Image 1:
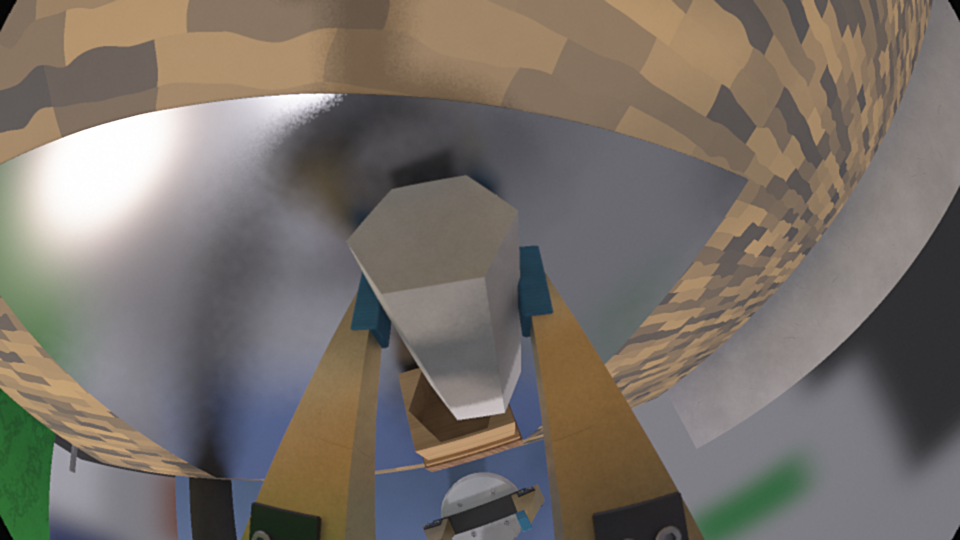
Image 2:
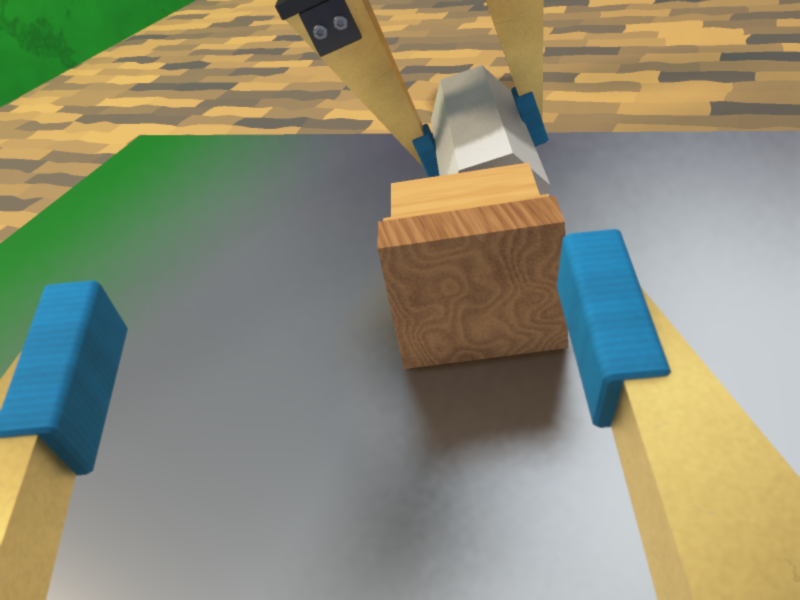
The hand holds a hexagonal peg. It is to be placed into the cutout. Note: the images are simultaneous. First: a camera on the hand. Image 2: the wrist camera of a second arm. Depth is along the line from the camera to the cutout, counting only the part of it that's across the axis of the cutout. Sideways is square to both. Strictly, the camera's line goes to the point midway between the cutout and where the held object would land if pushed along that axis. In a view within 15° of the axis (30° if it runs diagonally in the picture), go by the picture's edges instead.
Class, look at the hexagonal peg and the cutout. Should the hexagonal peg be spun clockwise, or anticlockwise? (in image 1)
anticlockwise
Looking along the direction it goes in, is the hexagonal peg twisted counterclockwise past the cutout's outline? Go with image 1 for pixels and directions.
No.
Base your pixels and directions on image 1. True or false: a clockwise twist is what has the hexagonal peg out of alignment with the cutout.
True
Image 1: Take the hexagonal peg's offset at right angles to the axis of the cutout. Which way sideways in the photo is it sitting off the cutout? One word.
right
